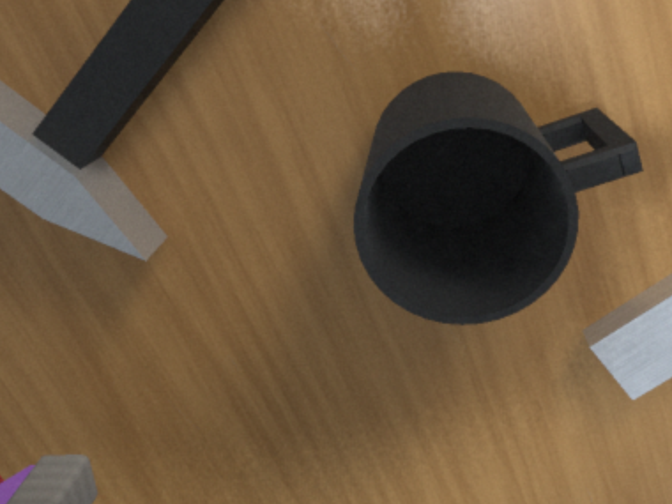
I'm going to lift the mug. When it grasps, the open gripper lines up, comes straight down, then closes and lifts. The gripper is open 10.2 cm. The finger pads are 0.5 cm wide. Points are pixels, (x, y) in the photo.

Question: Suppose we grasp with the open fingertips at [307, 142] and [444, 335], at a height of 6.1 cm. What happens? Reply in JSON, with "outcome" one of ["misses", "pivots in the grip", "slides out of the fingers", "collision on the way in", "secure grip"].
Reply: {"outcome": "slides out of the fingers"}
